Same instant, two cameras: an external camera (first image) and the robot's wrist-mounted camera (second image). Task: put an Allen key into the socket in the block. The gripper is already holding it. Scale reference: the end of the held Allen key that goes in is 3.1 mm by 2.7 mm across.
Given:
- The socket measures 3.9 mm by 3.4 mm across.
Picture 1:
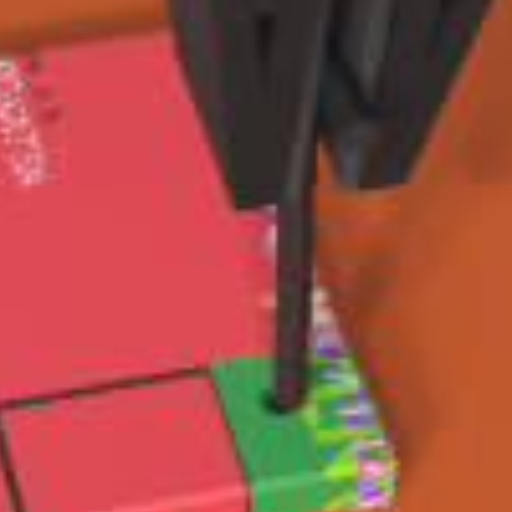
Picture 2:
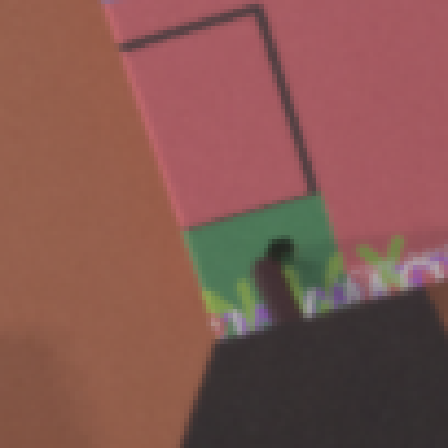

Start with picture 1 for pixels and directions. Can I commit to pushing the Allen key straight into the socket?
No. Swing the Allen key's tail end 4° right and 5° towards the camera, pivoting on its tip. Shift the Allen key 1.0 mm left and 1.7 mm away from the camera. Then slide it straight in.

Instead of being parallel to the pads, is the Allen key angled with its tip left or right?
Right
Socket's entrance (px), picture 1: [280, 399]
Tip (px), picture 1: [290, 401]
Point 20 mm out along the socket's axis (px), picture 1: [299, 244]
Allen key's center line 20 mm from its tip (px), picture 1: [295, 226]
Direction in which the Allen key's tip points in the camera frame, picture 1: [0.02, 0.67, 0.75]
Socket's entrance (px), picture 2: [282, 253]
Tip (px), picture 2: [265, 268]
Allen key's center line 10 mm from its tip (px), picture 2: [281, 305]
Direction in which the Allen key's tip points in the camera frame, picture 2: [-0.07, -0.41, 0.91]
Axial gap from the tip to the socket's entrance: 2.1 mm
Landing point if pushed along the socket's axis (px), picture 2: [264, 260]
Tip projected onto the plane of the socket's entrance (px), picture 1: [288, 416]

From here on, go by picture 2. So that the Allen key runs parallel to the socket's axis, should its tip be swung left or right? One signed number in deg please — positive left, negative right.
-6

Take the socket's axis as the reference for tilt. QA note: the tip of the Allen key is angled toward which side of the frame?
Left
